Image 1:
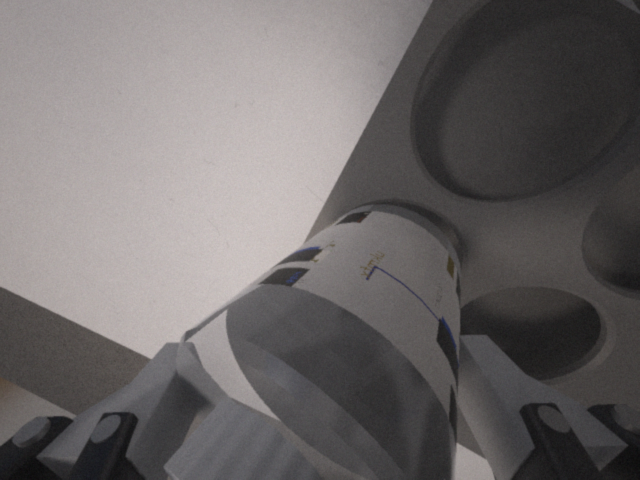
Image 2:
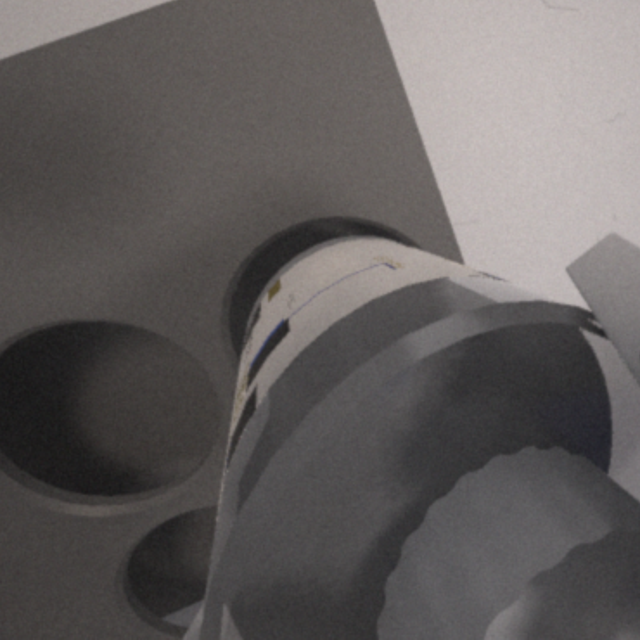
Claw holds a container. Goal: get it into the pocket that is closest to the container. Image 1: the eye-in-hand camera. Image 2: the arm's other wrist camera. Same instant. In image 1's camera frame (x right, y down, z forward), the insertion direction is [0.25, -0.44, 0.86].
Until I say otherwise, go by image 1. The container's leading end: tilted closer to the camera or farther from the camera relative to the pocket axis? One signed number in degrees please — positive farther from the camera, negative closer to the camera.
2
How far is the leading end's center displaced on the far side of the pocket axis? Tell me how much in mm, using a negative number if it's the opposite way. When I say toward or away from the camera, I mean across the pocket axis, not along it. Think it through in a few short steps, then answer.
Image 1: leading end at (383, 267), pocket at (388, 266)
Image 2: leading end at (357, 339), pocket at (340, 325)
Let g be the gap along the axis, d the offset away from image 1's camera, and s the offset to the right in image 1
s ≈ -2.5 mm
In image 1 it looks 0.5 mm out along the axis: 0.54 g + 0.84 d + 0.02 s = 0.5
In image 2 it looks 4.4 mm out along the axis: 0.49 g - 0.48 d + 0.73 s = 4.4
Solving: g = 8.2 mm, d = -4.6 mm
Final answer: -4.6
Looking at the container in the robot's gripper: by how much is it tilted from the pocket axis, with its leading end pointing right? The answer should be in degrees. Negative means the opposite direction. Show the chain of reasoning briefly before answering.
Leading end at (383, 267)
50 mm back along its center line: (340, 342)
If it were straight, that would be at (382, 356)
The difference has a component of 41.9 px left
At about 3.23 px/mm, that's 41.9 / 3.23 = 13.0 mm
Its back end leans asin(13.0 / 50) = 15° that way, so its leading end points right
Final answer: 15
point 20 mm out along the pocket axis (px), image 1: (389, 290)
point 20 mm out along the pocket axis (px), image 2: (340, 361)
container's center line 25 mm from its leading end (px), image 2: (378, 372)
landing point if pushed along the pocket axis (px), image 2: (356, 325)
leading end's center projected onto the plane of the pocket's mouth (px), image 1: (383, 259)
